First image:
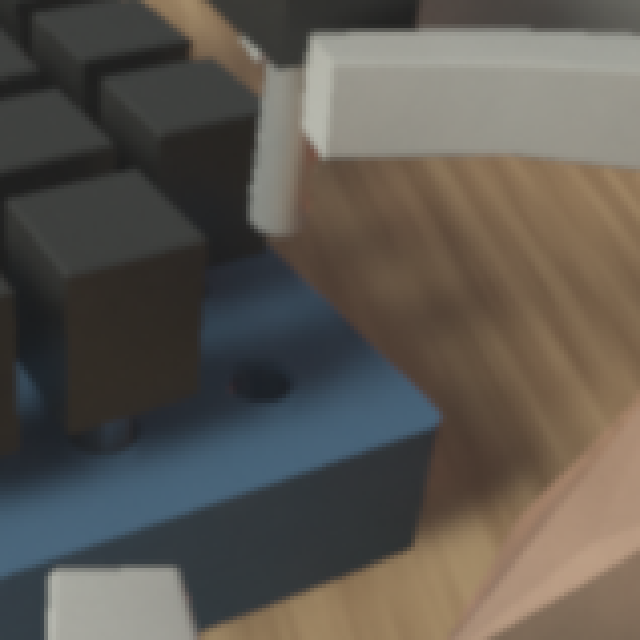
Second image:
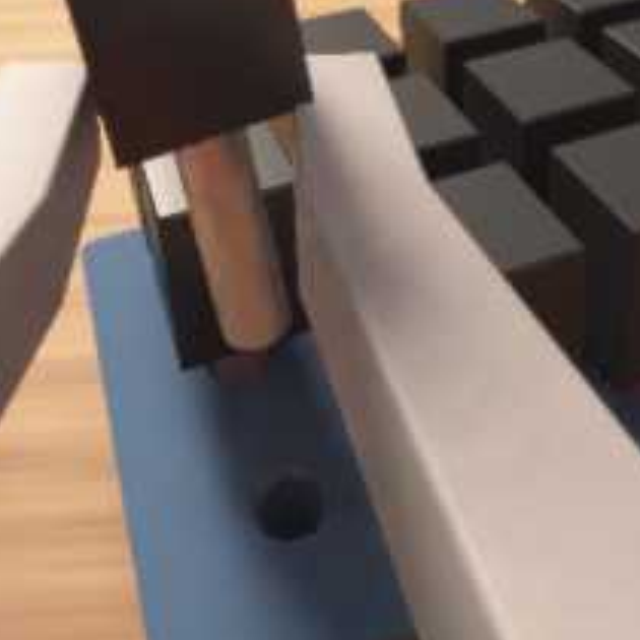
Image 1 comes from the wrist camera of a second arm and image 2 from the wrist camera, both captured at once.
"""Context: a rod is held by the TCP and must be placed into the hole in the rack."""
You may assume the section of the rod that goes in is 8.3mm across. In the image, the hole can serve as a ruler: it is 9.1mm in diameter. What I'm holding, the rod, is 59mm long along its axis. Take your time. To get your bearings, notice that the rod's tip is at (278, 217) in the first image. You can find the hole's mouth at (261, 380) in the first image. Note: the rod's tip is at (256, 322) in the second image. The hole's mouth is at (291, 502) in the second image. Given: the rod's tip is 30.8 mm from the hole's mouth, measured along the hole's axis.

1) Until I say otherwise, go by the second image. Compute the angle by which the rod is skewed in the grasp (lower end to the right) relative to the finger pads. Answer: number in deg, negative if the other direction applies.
10

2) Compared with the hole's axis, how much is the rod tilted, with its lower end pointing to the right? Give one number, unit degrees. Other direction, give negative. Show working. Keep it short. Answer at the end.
Lower end at (256, 322)
30 mm back along its center line: (202, 110)
If it were straight, that would be at (231, 106)
The difference has a component of 28.9 px to the left
At about 9.48 px/mm, that's 28.9 / 9.48 = 3.0 mm
Its upper end leans asin(3.0 / 30) = 6° that way, so its lower end points to the right
Final answer: 6

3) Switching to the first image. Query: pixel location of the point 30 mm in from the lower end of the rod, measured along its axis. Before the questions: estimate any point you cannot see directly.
(302, 34)

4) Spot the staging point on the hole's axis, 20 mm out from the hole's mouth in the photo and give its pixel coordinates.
(271, 273)

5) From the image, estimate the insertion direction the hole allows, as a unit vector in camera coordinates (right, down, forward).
[-0.07, 0.76, 0.64]

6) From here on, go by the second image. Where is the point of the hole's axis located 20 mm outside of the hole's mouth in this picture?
(278, 390)

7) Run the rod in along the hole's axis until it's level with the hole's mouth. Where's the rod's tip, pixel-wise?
(277, 502)

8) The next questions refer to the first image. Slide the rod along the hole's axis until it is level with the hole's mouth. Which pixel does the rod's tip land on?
(262, 388)

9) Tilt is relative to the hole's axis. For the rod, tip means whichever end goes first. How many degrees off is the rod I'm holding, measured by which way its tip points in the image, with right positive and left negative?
-2°

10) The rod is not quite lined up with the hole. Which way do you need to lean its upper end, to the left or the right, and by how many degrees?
To the left, 2°
